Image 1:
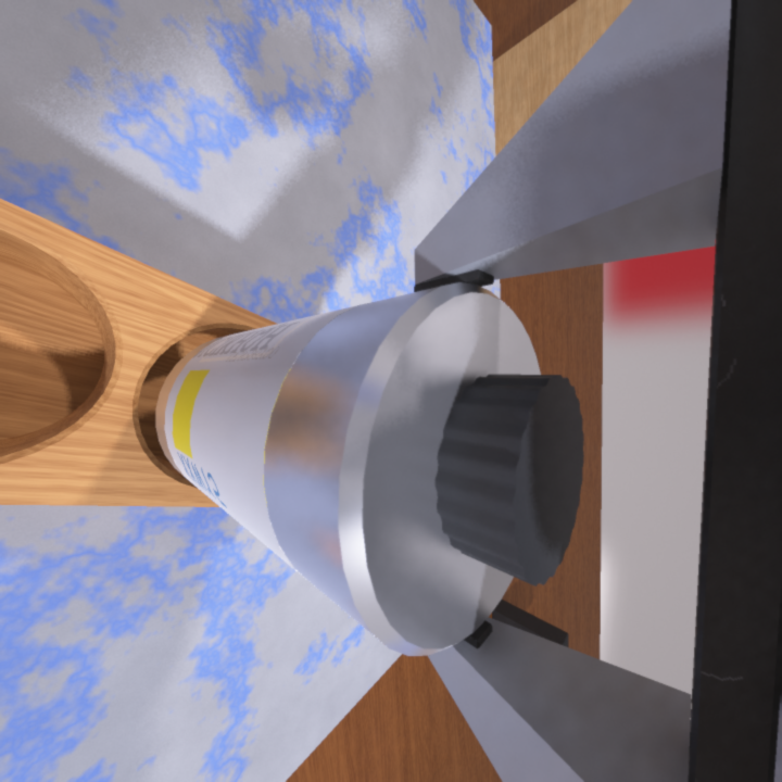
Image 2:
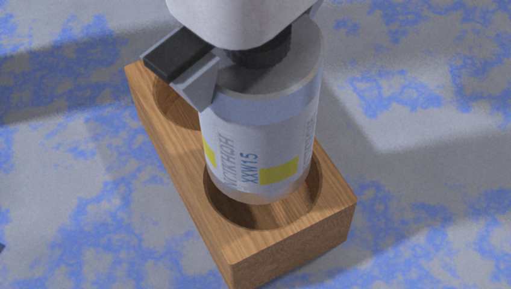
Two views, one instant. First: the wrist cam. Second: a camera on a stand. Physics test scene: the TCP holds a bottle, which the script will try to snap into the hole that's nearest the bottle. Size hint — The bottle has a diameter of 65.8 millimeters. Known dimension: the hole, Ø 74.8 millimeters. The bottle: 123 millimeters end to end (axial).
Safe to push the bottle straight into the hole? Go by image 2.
Yes. It's lined up and straight, so guide it straight in.
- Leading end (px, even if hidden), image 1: (248, 412)
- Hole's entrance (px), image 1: (237, 406)
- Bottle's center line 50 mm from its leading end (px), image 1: (311, 425)
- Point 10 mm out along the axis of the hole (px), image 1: (245, 408)
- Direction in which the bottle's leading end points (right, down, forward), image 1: [-0.72, -0.04, 0.70]
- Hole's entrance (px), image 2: (262, 176)
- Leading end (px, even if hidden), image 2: (258, 159)
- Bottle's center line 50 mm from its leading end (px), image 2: (257, 114)
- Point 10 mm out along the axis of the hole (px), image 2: (262, 169)
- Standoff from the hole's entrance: 20 mm
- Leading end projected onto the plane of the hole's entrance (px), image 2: (258, 174)
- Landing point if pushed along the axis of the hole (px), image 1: (230, 409)
